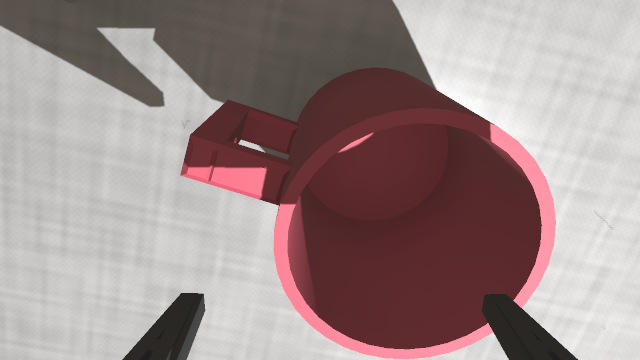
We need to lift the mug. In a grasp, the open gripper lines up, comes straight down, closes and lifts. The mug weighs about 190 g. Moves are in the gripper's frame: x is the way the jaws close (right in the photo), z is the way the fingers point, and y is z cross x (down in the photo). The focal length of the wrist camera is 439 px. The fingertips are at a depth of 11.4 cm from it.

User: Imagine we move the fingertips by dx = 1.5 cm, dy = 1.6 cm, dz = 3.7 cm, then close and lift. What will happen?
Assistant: It slips out as the fingers close.
